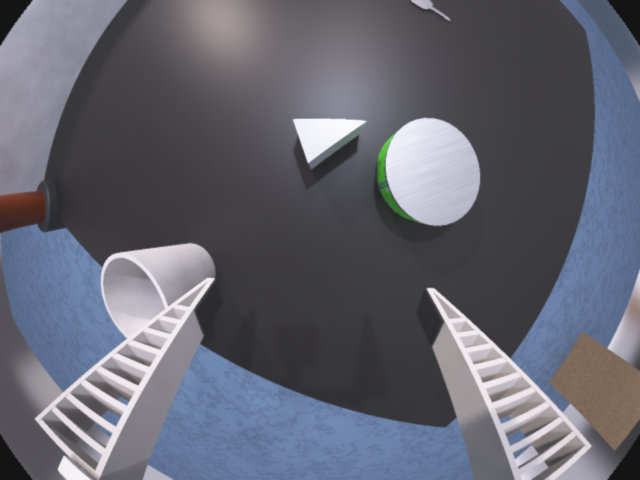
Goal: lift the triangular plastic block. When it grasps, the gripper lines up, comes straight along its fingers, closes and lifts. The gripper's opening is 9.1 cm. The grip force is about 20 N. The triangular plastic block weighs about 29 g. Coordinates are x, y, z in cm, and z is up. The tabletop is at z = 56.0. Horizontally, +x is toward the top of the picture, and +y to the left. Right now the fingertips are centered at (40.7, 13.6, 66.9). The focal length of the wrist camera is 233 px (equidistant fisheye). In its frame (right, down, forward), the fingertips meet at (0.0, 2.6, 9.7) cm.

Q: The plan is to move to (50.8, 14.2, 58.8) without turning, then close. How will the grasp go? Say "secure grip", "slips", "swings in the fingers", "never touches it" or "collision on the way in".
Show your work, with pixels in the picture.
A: Open fingertips: (255, 124) and (373, 127)
Their height above the table: 2.8 cm
Way in: clear.
The fingers overlap it by 1.1 cm from their tips.
Width at the pads: 5.2 cm
Once gripped, the pads press on it head-on.
Weight: about 29 g
Center of mass: (322, 139)
The pads can hold that.
Answer: secure grip

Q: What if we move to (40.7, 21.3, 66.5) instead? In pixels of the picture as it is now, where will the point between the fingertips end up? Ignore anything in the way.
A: (172, 287)

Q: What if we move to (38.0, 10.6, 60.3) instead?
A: (363, 296)

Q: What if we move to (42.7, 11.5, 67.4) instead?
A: (375, 258)

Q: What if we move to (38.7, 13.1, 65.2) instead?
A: (330, 321)
